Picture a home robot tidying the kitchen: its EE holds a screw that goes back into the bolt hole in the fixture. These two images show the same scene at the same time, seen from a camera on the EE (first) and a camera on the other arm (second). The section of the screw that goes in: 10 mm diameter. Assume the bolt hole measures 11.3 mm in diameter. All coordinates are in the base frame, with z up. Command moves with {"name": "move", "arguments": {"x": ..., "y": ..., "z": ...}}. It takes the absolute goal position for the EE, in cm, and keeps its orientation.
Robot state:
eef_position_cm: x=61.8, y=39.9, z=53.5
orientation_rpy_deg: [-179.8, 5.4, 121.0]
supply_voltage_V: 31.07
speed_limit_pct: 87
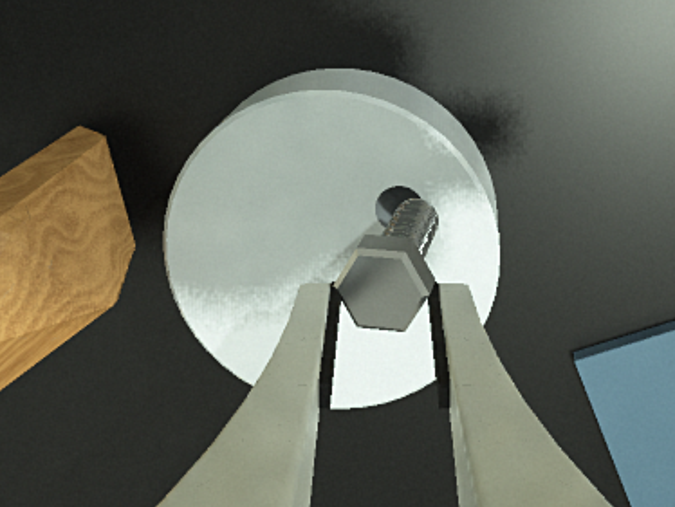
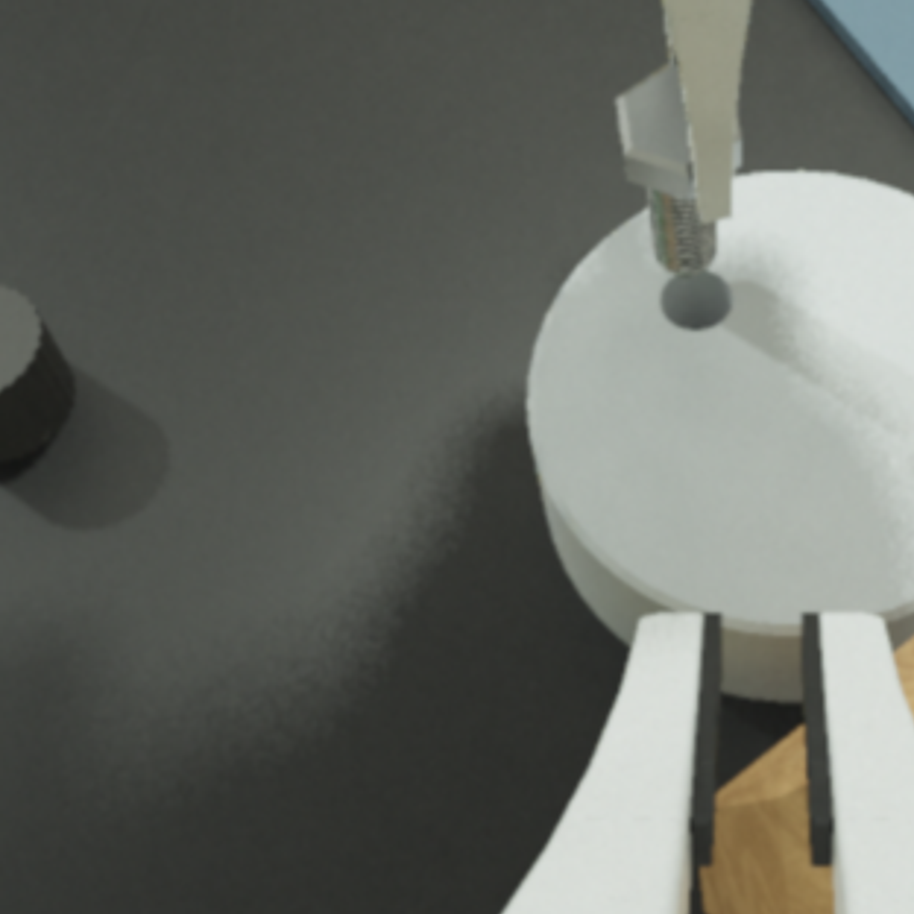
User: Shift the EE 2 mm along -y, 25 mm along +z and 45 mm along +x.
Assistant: {"name": "move", "arguments": {"x": 66.3, "y": 39.7, "z": 56.0}}
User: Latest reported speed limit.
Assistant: 87%
